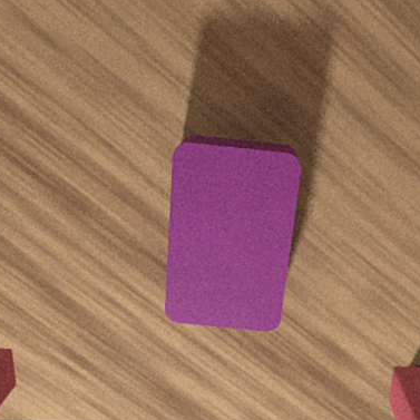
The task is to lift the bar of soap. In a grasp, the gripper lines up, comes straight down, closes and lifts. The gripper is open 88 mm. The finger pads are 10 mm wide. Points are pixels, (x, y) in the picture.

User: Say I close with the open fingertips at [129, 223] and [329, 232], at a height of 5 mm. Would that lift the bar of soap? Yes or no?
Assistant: Yes
